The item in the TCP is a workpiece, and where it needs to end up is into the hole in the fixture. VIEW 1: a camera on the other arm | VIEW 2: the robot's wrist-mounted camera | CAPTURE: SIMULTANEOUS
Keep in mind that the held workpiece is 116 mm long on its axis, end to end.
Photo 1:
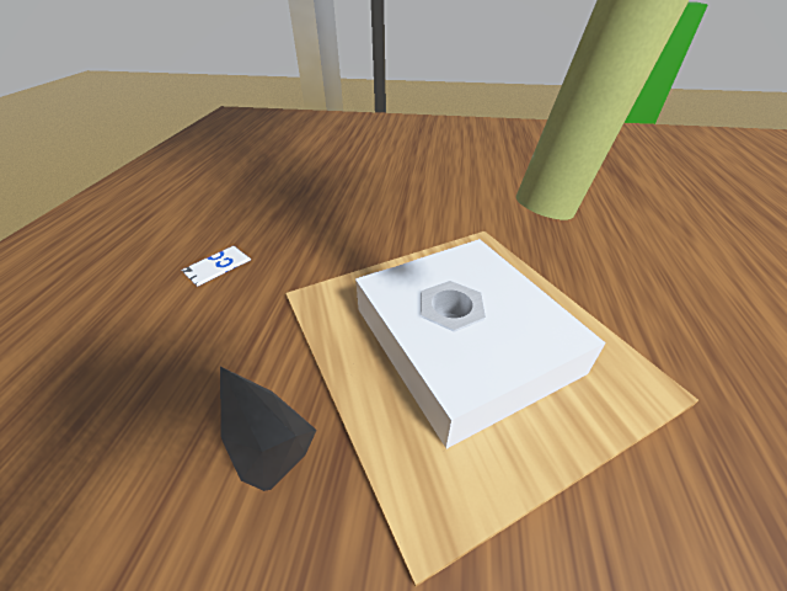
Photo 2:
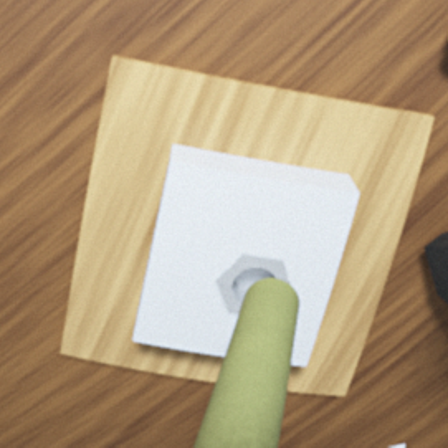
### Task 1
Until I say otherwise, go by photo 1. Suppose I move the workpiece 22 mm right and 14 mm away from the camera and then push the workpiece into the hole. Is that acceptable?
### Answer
No. That move goes the wrong way. Swing the workpiece's back end 9° left and 7° towards the camera, pivoting on its tip. Shift the workpiece 22 mm left and 14 mm away from the camera. Then guide it straight in.
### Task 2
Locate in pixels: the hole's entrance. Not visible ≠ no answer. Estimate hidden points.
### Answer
(452, 303)
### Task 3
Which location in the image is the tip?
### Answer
(544, 205)
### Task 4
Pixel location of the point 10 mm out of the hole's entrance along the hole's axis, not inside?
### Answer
(454, 284)
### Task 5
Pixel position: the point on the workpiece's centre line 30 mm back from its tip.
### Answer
(605, 75)
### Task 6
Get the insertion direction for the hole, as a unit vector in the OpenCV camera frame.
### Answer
[0.01, 0.74, 0.67]
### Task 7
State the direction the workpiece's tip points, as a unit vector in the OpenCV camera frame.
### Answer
[-0.19, 0.77, 0.61]
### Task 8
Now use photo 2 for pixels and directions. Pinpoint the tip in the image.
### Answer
(271, 302)
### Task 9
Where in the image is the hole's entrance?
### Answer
(254, 287)
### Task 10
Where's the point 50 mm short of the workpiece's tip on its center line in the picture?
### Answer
(247, 404)
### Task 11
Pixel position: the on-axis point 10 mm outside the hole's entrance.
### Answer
(256, 301)
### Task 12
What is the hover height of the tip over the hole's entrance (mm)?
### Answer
55 mm
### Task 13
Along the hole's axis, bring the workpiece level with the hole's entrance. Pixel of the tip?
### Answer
(256, 222)
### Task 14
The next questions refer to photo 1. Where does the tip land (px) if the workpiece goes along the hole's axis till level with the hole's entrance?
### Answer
(504, 342)
